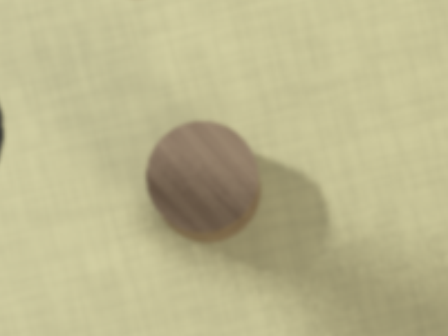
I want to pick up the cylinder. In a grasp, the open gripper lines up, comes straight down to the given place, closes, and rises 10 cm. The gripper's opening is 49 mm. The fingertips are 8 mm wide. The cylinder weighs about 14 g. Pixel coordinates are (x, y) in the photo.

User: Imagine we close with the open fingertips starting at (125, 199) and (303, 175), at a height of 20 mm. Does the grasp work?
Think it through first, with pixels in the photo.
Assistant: Way in: clear.
The fingers overlap it by 13 mm from their tips.
Width at the pads: 29 mm
Once gripped, the pads press on it head-on.
Weight: about 14 g
Center of mass: (205, 183), 2 mm horizontally from the middle of where it's gripped
The pads can hold that.
Answer: Yes.
